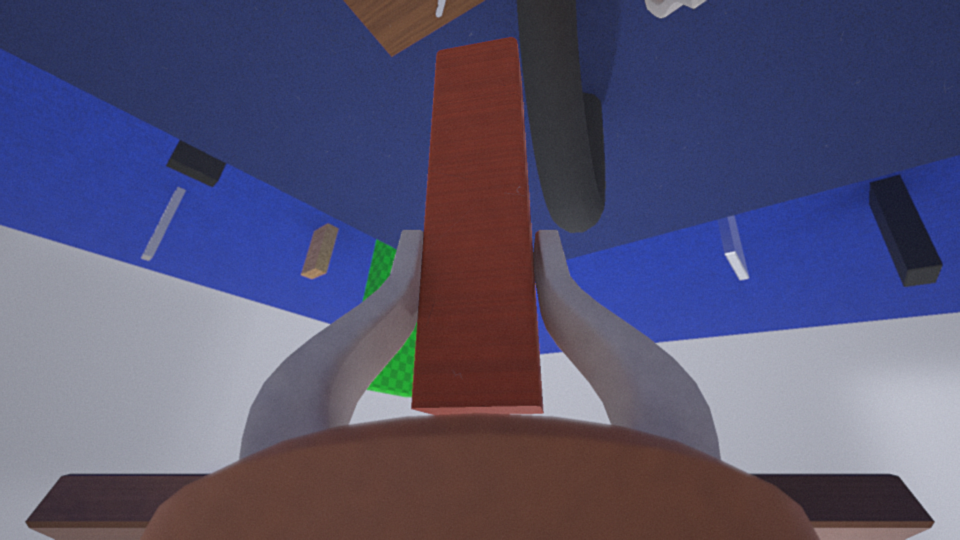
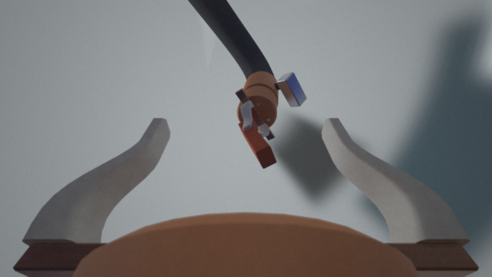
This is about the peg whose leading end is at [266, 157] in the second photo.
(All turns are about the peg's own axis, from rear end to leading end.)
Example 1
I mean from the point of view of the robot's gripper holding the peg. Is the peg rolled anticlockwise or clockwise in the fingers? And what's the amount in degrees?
11 degrees anticlockwise
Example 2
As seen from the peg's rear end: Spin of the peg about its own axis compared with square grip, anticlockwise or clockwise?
Anticlockwise
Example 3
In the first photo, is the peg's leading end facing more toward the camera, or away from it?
Away
